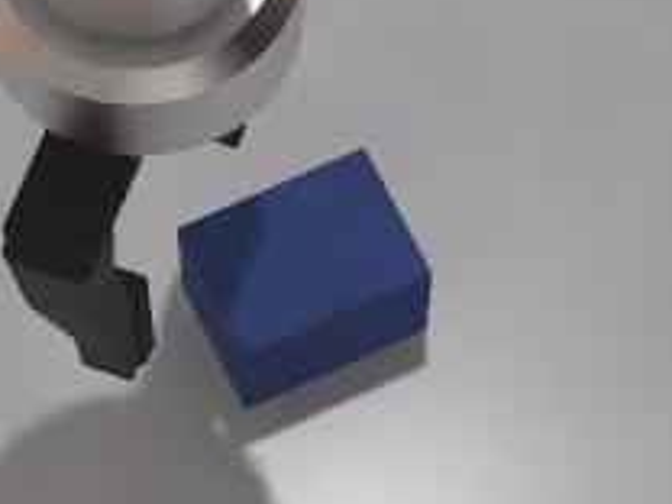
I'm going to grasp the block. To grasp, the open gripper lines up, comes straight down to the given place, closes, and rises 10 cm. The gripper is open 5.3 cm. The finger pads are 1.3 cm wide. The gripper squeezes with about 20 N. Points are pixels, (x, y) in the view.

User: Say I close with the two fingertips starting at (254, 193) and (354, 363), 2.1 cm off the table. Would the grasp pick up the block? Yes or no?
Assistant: Yes
